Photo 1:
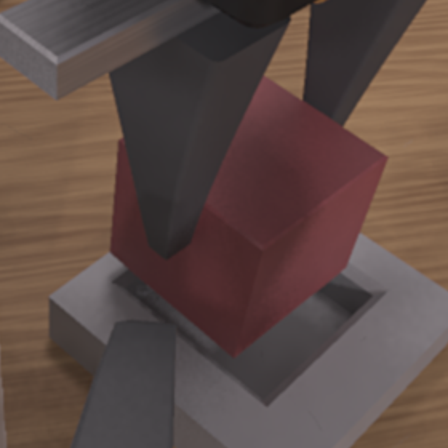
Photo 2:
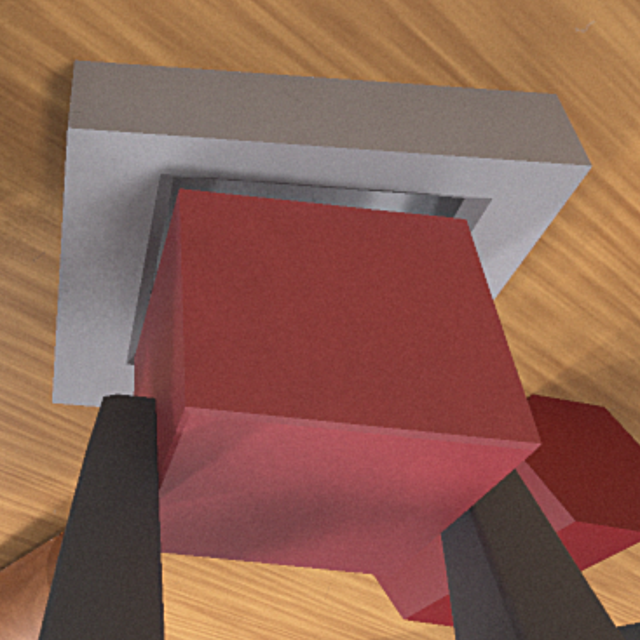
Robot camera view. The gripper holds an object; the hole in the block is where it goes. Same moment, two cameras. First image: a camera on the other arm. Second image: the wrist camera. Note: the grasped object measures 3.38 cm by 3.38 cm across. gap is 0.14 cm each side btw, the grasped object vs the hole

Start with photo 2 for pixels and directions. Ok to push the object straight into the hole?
Not yet. Twist the object 2° counterclockwise, as seen from its rear end. Shift the object 6 mm away from the camera. Then guide it straight in.
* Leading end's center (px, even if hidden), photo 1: x=227, y=261
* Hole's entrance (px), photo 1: x=251, y=286
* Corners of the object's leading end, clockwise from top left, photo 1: x=112, y=254, x=223, y=180, x=342, y=268, x=233, y=357
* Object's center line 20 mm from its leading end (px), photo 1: x=243, y=191
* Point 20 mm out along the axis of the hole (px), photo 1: x=269, y=219
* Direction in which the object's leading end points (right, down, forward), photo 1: [-0.05, 0.64, 0.77]
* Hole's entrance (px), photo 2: x=282, y=293
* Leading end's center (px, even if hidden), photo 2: x=279, y=294
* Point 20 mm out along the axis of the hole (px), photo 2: x=297, y=411
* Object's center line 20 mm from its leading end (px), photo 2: x=294, y=420
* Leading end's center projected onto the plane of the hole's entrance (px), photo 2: x=275, y=267
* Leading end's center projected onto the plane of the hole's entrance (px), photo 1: x=224, y=277
